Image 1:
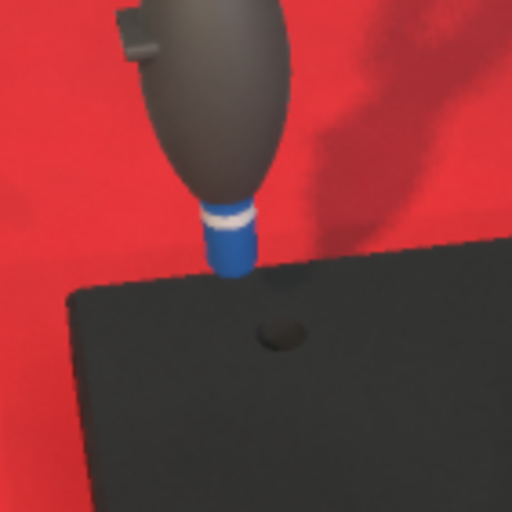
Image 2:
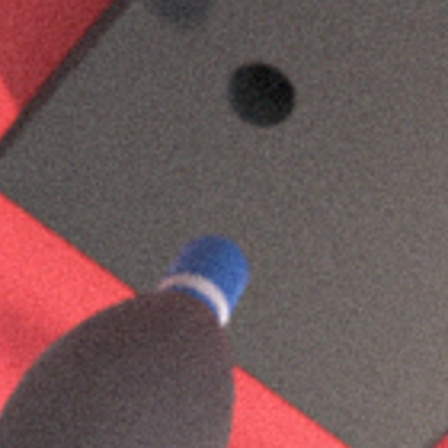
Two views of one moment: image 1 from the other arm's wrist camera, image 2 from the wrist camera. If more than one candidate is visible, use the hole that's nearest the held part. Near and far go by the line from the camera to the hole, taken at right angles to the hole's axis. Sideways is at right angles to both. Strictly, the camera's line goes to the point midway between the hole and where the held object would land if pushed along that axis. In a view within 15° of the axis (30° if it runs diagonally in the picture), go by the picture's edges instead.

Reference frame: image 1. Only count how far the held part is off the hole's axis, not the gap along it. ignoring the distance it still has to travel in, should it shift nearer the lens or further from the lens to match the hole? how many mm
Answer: further from the lens, 7.3 mm

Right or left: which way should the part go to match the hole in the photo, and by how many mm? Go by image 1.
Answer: Right, 7.1 mm

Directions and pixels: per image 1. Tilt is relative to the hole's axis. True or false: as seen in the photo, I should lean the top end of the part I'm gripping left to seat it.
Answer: False

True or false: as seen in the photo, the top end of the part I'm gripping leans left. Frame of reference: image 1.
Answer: True

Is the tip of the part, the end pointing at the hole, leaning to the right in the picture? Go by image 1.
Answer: Yes
